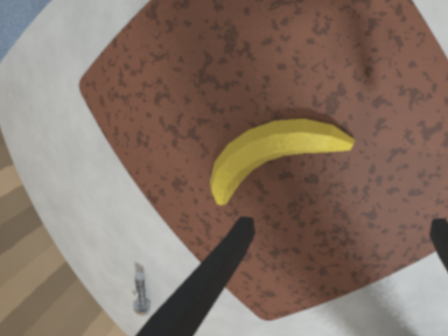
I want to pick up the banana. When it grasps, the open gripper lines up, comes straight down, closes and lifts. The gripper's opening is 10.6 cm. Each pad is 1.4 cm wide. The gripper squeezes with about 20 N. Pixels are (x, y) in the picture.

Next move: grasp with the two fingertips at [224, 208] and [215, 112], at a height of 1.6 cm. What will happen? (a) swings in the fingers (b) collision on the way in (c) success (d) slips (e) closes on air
d
